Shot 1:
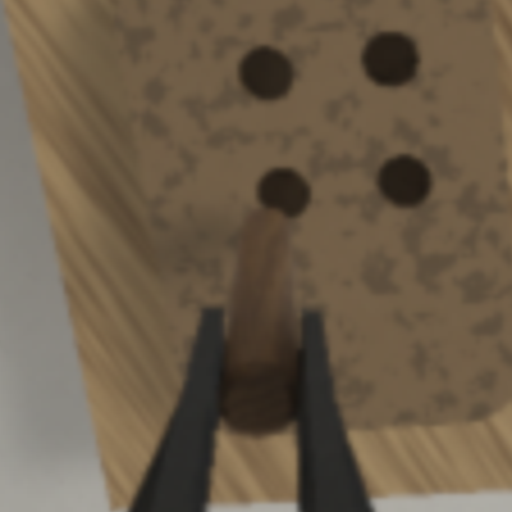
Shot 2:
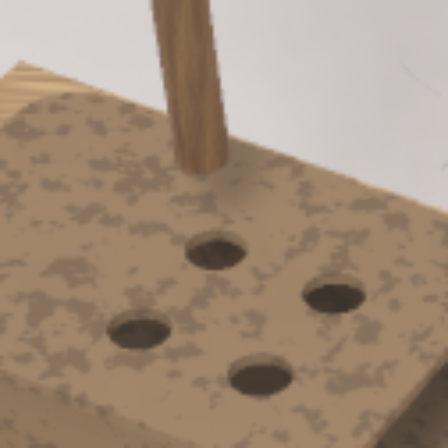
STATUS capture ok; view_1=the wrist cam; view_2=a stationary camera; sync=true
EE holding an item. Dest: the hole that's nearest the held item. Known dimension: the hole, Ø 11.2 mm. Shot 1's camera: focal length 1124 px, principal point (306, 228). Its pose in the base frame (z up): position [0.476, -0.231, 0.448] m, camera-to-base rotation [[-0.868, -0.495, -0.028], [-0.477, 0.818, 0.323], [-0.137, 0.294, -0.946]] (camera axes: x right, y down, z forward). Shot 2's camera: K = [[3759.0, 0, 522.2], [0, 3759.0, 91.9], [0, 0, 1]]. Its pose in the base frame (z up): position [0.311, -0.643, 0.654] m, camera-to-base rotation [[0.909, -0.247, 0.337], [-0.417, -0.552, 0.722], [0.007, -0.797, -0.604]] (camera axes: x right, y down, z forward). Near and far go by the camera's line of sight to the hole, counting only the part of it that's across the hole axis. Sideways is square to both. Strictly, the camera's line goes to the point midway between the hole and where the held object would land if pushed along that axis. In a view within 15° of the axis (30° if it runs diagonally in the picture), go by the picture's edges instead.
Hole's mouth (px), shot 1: (283, 194)
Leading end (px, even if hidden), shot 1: (266, 231)
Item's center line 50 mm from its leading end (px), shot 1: (262, 316)
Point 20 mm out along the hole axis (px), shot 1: (266, 222)
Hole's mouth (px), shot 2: (216, 249)
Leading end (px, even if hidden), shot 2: (203, 159)
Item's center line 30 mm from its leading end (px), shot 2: (185, 37)
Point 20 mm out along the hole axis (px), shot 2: (211, 159)
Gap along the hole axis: 19 mm
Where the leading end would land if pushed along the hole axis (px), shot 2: (208, 244)
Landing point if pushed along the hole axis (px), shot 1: (282, 203)
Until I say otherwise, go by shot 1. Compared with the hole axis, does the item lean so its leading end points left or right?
Left
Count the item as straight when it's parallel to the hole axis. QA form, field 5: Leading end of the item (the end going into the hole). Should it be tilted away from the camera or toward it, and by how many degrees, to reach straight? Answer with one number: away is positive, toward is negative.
-7.6°
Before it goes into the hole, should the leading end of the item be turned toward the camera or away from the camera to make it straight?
toward
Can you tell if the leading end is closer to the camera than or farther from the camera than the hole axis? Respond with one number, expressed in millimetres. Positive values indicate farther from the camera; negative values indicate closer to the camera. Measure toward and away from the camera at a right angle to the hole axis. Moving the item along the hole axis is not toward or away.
2
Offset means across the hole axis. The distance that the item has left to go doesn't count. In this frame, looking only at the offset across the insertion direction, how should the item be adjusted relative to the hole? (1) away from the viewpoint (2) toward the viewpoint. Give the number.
2
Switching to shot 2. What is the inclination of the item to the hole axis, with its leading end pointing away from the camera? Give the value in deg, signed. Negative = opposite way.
9.2
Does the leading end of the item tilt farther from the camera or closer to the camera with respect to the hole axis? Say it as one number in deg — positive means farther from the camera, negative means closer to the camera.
9.2
